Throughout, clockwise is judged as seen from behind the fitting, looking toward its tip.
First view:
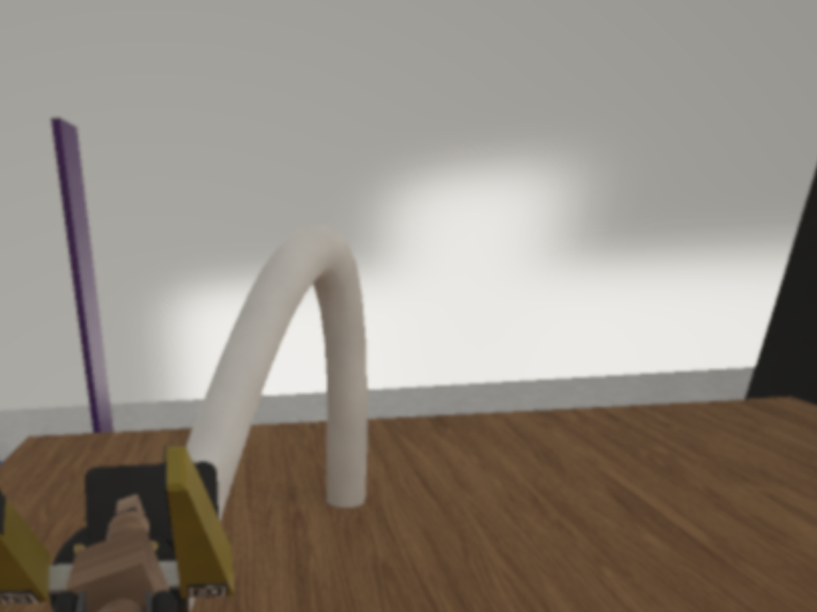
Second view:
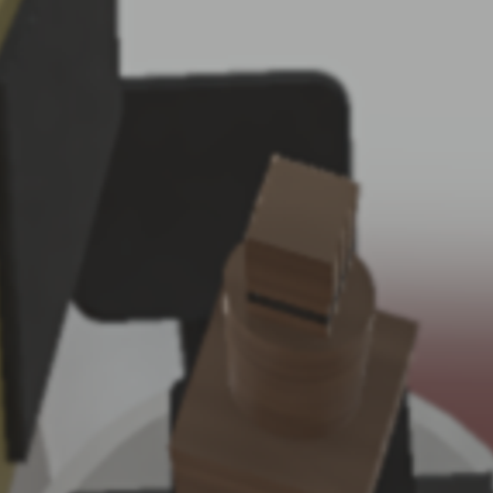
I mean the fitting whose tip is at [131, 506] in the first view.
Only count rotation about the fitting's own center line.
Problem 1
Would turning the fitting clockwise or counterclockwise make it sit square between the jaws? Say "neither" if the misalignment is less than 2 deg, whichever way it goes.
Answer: Clockwise

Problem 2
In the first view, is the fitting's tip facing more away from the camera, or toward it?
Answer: Away

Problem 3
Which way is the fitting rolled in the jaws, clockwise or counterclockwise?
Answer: Counterclockwise
